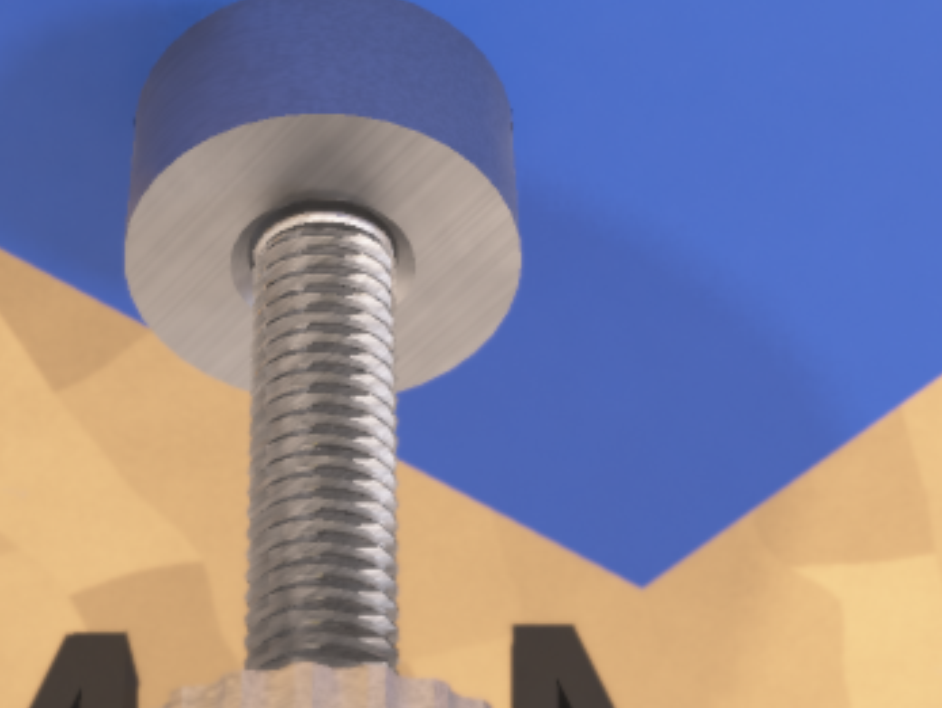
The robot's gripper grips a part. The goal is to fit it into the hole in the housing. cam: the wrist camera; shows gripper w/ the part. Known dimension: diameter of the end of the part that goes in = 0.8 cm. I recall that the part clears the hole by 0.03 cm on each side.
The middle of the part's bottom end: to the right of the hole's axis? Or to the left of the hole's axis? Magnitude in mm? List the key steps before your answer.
Tip at (324, 251), hole at (322, 267)
Gap along the axis ≈ 1.9 mm
Pushed straight in, it lands at (324, 229)
Its miss has a component of 1.7 px to the right
Scale that way ≈ 17.66 px/mm
Offset = 1.7 / 17.66 = 0.1 mm
Answer: Right, 0.1 mm
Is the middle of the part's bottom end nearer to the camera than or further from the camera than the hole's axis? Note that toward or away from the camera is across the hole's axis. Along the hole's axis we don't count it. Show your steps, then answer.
Tip at (324, 251), hole at (322, 267)
Gap along the axis ≈ 1.9 mm
Pushed straight in, it lands at (324, 229)
Its miss has a component of 37.9 px nearer to the camera
Scale that way ≈ 12.93 px/mm
Offset = 37.9 / 12.93 = 2.9 mm
Answer: Nearer
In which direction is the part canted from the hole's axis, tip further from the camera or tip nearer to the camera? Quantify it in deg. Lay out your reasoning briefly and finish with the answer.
Tip at (324, 251)
20 mm back along its center line: (322, 564)
If it were straight, that would be at (322, 525)
The difference has a component of 43.2 px further from the camera
At about 12.6 px/mm, that's 43.2 / 12.6 = 3.4 mm
Its back end leans asin(3.4 / 20) = 10° that way, so its tip points nearer to the camera
Answer: Nearer, 10°
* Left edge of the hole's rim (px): (247, 266)
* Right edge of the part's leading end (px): (393, 252)
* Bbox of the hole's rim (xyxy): [247, 210, 398, 320]
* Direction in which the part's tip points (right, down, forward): [0.00, -0.85, 0.52]
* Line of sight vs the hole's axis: 44°
